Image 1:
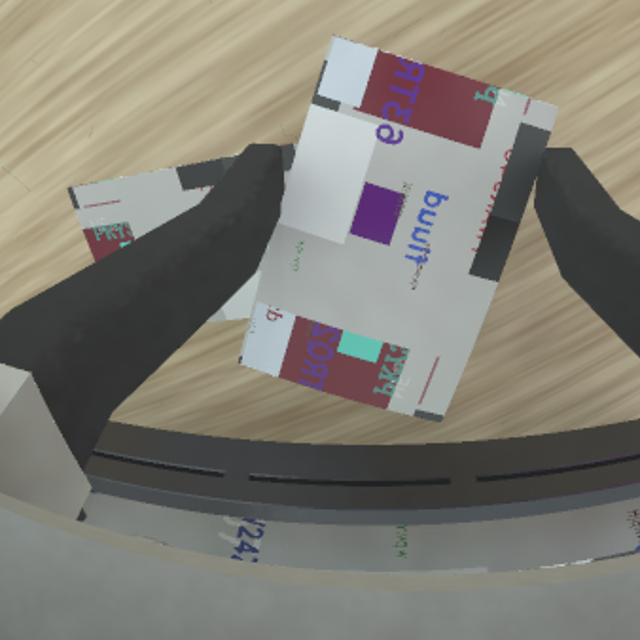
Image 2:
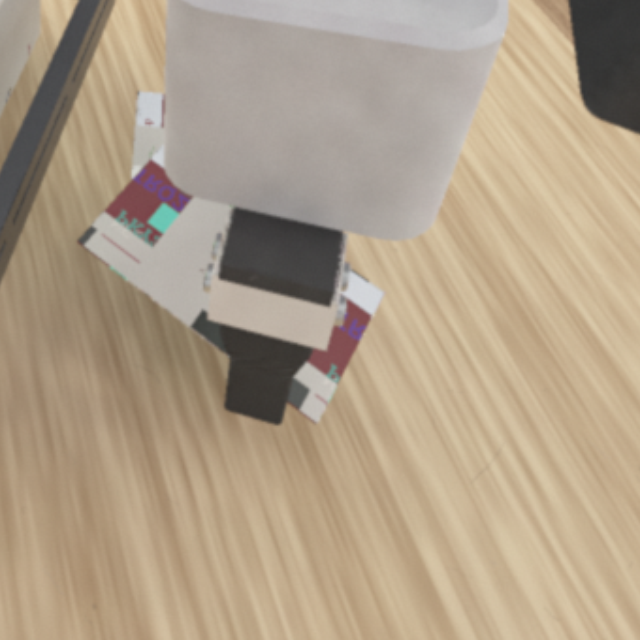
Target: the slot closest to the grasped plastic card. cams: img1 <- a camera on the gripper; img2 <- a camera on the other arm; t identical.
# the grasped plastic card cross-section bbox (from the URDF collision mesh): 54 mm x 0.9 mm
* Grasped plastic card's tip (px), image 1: x=339, y=396
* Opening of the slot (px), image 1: x=347, y=482
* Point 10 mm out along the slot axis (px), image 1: x=344, y=459
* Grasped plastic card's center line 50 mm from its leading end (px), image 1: x=398, y=221
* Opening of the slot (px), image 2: x=41, y=155
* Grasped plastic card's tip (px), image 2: x=124, y=188
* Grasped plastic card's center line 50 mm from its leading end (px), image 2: x=252, y=281
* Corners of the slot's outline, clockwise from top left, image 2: x=66, y=96, x=66, y=99, x=14, y=222, x=14, y=218
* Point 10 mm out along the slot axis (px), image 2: x=70, y=162
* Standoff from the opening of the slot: 29 mm
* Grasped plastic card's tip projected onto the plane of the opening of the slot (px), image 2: x=41, y=166
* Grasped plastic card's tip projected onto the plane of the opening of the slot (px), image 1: x=349, y=466

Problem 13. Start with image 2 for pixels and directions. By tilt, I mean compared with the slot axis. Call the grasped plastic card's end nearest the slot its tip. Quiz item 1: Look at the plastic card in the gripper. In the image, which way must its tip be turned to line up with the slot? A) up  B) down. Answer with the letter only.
B

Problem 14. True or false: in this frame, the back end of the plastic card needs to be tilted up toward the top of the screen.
True

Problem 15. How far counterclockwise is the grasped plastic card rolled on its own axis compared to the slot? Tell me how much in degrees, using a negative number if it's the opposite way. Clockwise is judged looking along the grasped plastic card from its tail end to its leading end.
-2

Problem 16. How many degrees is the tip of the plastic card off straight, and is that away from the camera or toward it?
5°, away from the camera

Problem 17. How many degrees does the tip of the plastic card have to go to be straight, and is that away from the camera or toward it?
5°, toward the camera

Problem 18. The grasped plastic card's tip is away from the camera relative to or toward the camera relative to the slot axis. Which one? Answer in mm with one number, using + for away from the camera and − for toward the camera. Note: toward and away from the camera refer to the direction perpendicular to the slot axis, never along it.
5

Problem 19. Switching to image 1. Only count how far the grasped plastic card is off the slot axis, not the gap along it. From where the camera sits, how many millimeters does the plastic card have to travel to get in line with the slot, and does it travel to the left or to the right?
1 mm, to the left

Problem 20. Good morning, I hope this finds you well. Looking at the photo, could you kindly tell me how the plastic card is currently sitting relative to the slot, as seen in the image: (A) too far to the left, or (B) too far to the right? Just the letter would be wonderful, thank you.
B
